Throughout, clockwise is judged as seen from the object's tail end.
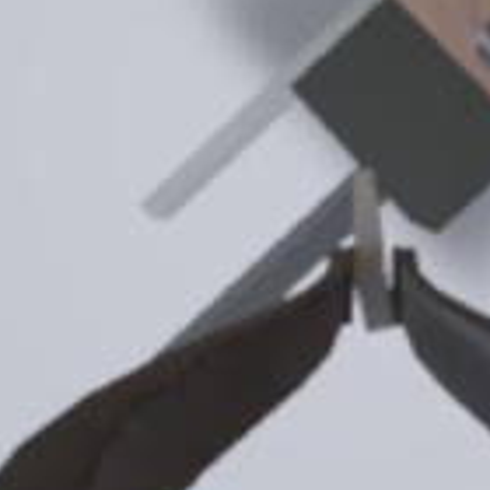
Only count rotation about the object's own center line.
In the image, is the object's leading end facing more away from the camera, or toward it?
Away
